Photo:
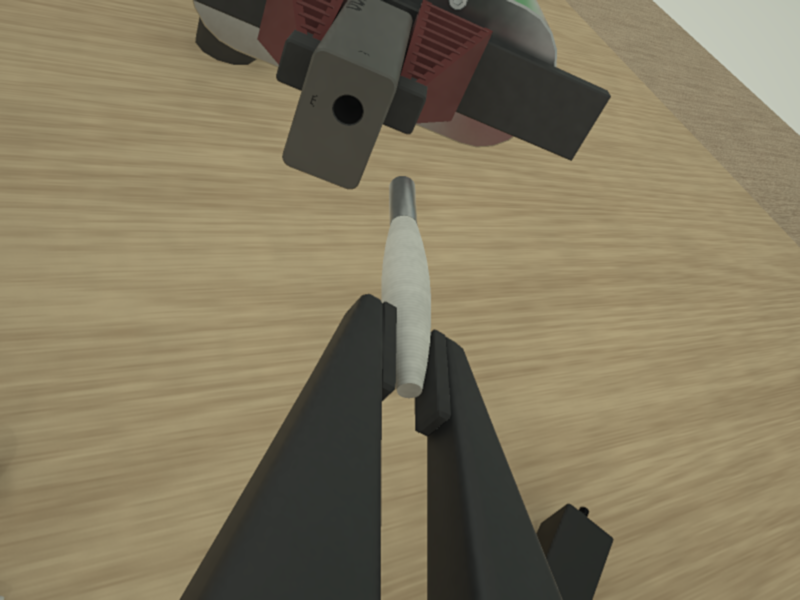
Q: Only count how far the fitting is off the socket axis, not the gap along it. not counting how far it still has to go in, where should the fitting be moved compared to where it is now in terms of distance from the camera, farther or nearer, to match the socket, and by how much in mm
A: nearer, 9 mm
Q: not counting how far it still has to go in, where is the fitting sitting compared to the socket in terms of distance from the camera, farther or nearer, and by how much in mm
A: farther, 9 mm
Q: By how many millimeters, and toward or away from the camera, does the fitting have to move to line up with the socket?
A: 9 mm toward the camera.
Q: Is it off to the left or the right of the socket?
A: right
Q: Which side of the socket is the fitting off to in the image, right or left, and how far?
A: Right, 13 mm
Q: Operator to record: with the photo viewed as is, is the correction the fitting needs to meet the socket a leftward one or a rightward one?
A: Leftward
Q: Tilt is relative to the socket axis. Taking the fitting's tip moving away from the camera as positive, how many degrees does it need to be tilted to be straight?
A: 6°
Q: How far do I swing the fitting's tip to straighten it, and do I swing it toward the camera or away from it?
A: 6°, away from the camera
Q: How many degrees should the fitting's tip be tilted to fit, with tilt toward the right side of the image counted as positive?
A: 7°
